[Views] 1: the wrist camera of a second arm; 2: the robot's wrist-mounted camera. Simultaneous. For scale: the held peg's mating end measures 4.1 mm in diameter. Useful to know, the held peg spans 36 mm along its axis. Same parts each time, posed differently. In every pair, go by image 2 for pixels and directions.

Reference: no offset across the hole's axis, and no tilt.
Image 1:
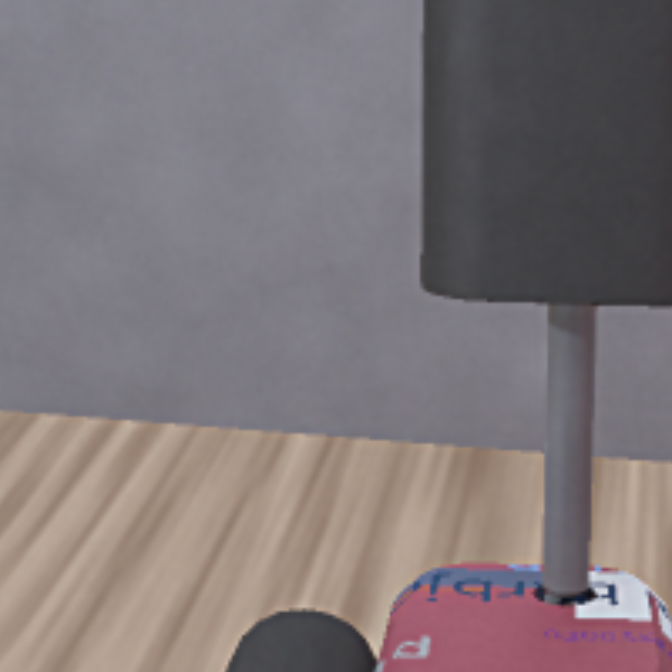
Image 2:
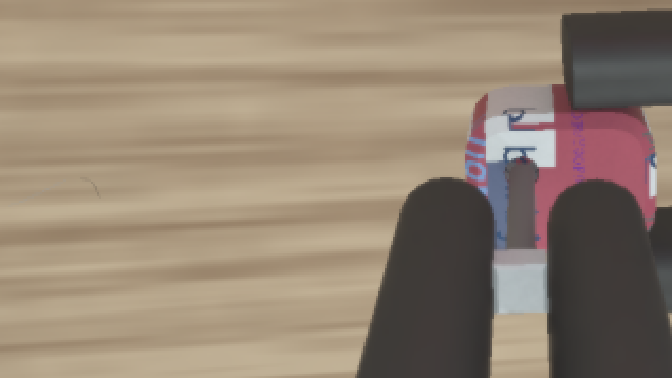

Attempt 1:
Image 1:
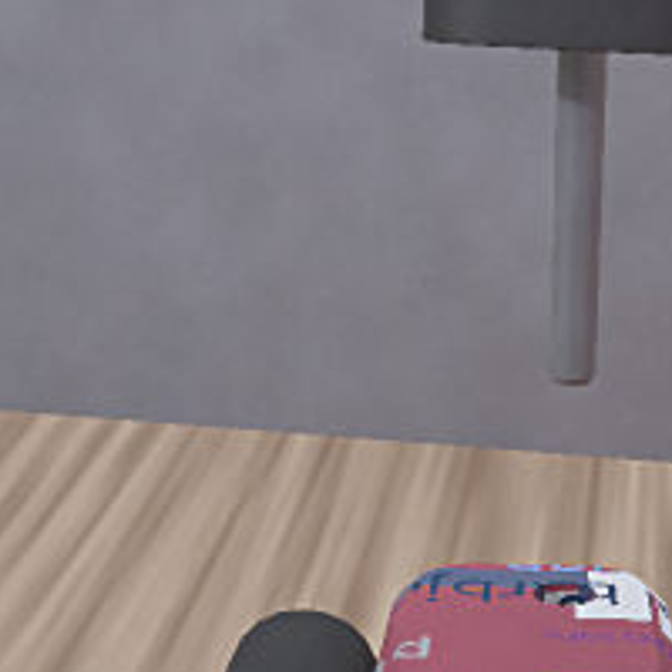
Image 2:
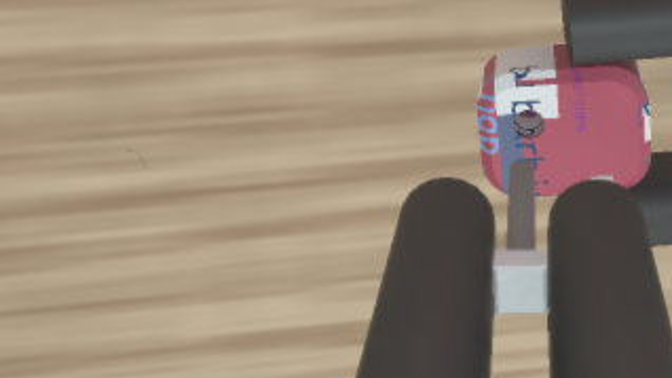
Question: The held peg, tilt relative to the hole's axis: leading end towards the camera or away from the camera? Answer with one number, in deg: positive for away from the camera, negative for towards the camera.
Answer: 0

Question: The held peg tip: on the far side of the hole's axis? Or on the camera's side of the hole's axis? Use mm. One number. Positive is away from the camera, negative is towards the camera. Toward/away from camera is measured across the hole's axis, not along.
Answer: 0.0

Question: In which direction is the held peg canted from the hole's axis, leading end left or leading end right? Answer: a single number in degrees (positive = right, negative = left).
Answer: 0
